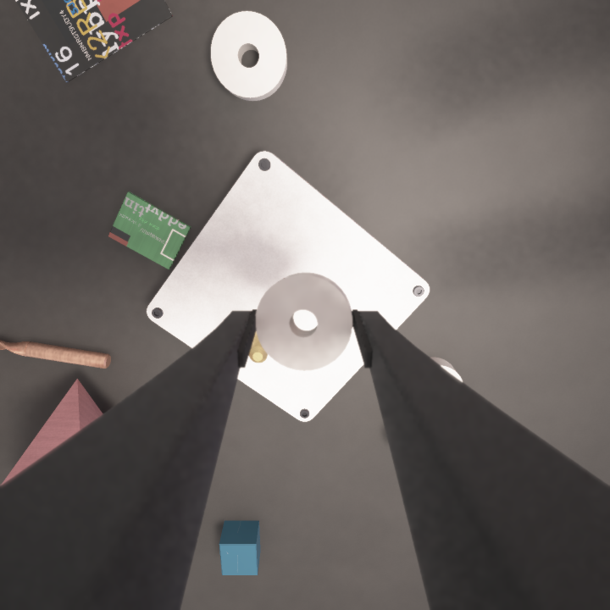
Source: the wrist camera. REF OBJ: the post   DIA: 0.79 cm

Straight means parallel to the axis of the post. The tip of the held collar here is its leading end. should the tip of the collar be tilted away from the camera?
no
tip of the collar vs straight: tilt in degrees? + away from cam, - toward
+8.7°
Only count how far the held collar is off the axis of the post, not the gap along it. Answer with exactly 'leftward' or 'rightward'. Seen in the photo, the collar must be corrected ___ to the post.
leftward
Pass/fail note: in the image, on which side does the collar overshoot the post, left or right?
Right
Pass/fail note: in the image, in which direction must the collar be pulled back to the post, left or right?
Left
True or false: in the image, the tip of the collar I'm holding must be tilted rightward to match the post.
False
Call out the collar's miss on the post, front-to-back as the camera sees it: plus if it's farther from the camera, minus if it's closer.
-29.4 mm
